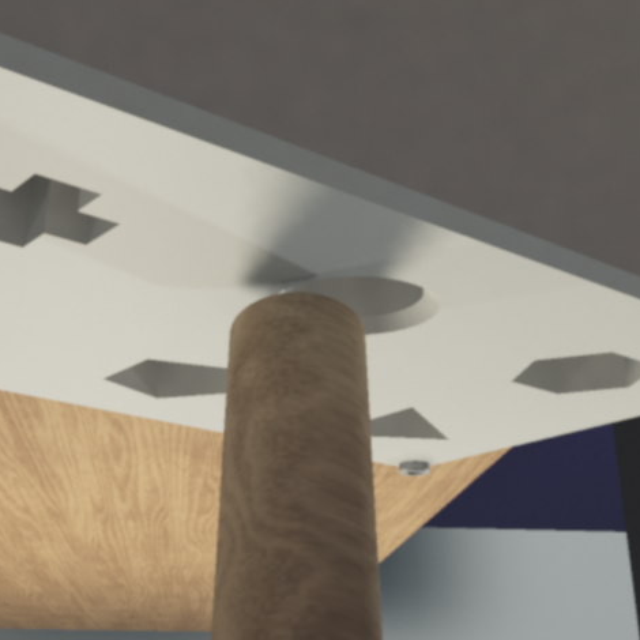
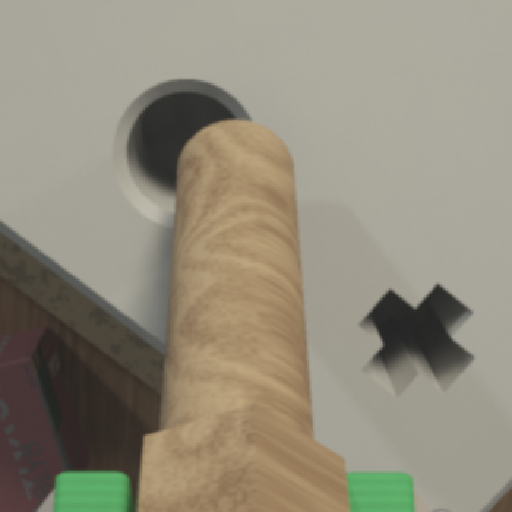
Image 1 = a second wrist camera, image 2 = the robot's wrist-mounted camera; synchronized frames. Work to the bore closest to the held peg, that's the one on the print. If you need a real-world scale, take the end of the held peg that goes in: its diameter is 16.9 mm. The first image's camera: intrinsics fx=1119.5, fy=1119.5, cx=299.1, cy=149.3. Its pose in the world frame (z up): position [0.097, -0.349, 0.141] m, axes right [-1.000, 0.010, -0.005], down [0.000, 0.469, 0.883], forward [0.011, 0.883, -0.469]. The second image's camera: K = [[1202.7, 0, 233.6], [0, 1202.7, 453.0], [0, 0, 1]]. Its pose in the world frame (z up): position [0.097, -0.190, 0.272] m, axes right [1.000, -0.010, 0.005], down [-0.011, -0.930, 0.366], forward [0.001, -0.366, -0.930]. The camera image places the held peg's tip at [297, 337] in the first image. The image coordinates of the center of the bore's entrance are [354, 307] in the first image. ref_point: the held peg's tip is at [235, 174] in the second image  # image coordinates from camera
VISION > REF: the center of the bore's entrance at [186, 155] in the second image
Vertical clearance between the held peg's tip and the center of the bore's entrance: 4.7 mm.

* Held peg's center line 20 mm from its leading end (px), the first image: [297, 479]
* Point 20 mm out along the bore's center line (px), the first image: [357, 467]
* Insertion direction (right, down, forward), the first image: [0.01, -0.88, 0.47]
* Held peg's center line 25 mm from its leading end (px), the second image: [236, 272]
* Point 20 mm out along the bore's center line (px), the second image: [181, 176]
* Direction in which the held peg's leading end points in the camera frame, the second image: [0.00, -0.68, 0.74]
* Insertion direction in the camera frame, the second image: [-0.01, -0.37, 0.93]
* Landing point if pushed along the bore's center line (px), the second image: [235, 169]
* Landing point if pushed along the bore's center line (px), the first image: [297, 302]
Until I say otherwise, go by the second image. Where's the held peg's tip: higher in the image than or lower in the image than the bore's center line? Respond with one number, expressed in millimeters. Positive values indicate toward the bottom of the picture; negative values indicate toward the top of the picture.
2.0
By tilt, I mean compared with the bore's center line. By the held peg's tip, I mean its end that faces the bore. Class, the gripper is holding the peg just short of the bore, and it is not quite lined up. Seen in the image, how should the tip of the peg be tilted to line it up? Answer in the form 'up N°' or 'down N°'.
down 21°
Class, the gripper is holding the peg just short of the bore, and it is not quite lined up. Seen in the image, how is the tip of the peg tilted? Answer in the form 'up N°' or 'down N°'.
up 21°
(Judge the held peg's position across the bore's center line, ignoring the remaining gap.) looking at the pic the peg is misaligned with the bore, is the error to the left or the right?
to the right
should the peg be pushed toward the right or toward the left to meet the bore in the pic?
toward the left
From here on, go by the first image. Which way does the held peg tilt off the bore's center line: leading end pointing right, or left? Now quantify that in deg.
1° left
